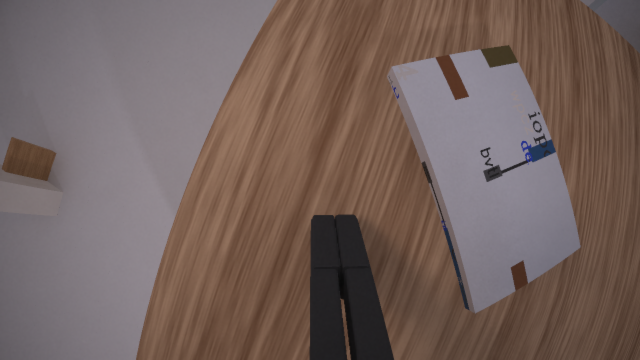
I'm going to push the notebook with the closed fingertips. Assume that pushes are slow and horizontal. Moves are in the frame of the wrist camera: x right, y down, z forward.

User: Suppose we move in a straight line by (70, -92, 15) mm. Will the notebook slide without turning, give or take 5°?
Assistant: No.
